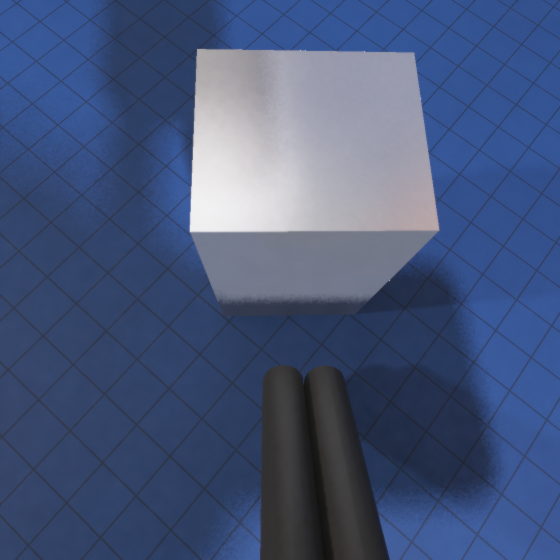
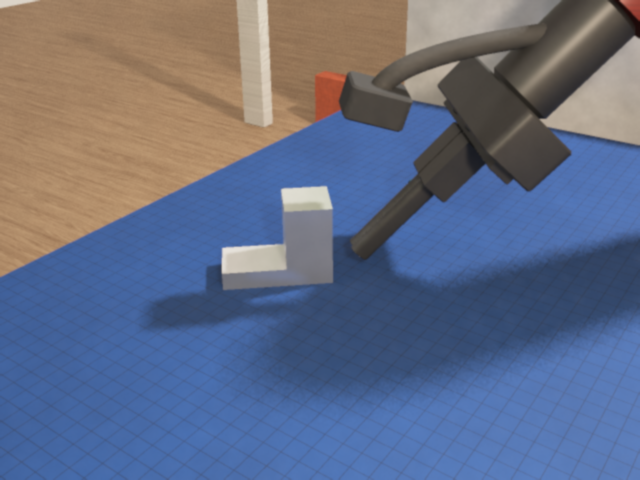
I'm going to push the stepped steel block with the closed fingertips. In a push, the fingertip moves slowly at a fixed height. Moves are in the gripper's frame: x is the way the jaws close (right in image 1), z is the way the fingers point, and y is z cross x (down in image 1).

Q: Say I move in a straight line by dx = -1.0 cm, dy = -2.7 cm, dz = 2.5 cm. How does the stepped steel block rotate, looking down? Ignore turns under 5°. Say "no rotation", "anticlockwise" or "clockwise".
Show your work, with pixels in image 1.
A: The push goes from [302, 390] to [262, 243].
In image 1, it goes mostly up.
The center of mass is at [293, 189]. Projected to the push's height, it's at [290, 208].
The push's line passes left of the center of mass.
Pushing up, left of the center of mass, turns it clockwise.
Answer: clockwise

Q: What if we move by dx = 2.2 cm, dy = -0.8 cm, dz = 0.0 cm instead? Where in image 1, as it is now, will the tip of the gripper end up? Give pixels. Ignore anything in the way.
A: [401, 363]
